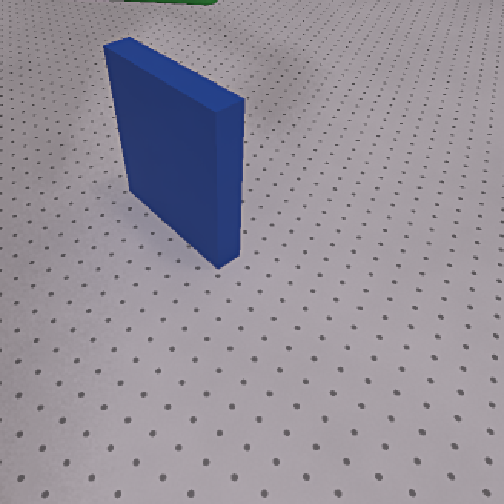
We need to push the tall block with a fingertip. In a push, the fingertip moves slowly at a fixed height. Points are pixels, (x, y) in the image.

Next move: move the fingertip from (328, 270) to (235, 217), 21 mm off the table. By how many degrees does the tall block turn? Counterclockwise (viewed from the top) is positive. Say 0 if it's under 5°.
0
